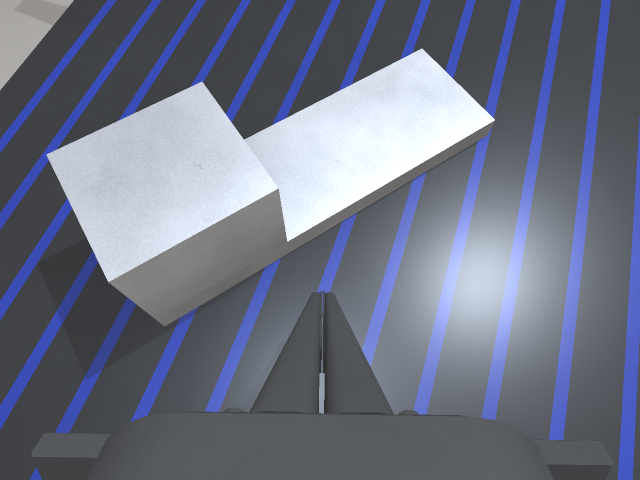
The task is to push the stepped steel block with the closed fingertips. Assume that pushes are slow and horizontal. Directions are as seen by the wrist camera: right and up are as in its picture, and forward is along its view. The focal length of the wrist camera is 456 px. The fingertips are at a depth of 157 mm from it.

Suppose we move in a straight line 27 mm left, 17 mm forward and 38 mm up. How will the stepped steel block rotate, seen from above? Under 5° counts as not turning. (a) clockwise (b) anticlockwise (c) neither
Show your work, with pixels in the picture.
The push goes from (322, 301) to (251, 196).
In the picture, it goes mostly up.
The center of mass is at (242, 187). Projected to the push's height, it's at (240, 180).
The push's line passes through the center of mass.
Pushing up, through the center of mass, slides it with almost no turn.
Answer: c

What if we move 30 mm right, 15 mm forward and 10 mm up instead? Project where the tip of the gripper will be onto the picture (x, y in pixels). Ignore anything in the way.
(401, 268)

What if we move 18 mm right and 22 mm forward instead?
(368, 293)

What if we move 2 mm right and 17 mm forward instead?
(328, 295)

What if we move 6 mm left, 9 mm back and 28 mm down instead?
(304, 391)

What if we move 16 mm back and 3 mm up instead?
(323, 298)
